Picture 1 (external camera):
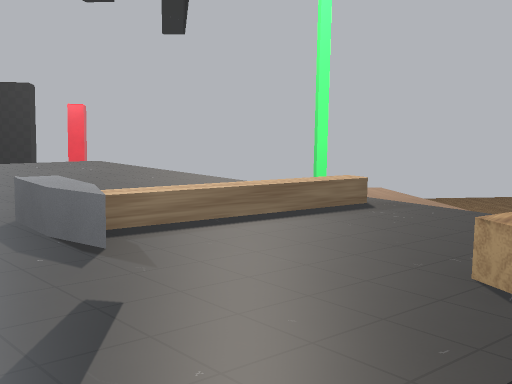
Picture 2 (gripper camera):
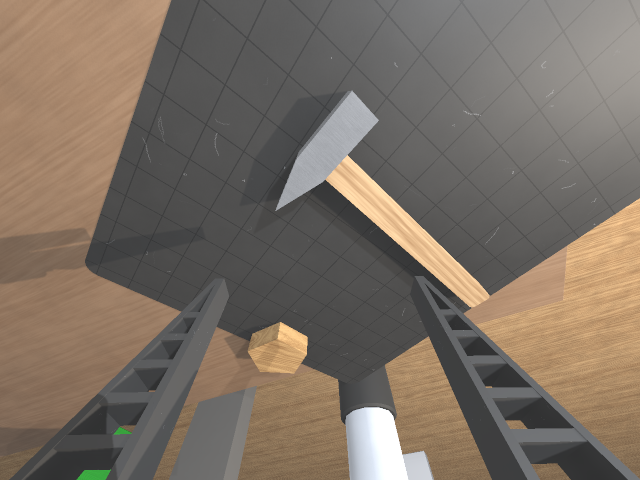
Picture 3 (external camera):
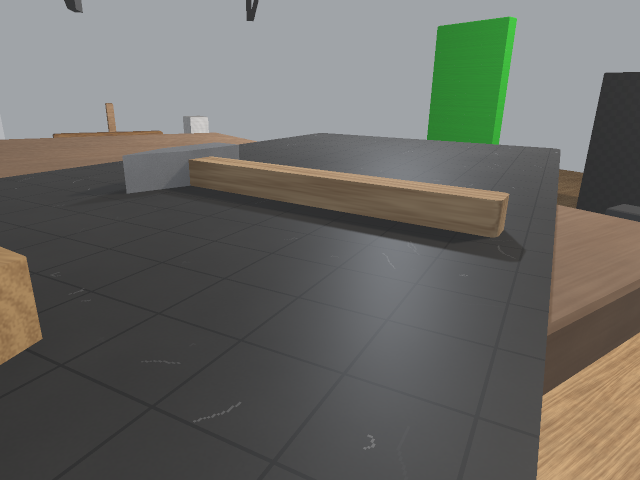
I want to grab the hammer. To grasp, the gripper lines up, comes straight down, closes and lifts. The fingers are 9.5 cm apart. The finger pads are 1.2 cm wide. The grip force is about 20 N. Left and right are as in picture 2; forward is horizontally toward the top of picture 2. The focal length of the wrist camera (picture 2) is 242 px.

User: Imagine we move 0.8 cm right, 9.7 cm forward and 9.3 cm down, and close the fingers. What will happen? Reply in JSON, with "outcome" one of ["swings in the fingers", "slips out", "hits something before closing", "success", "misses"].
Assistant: {"outcome": "misses"}

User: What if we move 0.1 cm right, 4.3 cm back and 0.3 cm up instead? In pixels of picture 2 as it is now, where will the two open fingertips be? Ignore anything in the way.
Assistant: [241, 346] and [401, 344]

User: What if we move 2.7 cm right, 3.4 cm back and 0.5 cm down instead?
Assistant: [285, 323] and [442, 321]

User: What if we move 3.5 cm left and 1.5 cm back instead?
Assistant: [167, 308] and [342, 306]

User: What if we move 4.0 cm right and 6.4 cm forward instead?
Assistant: [300, 157] and [553, 155]
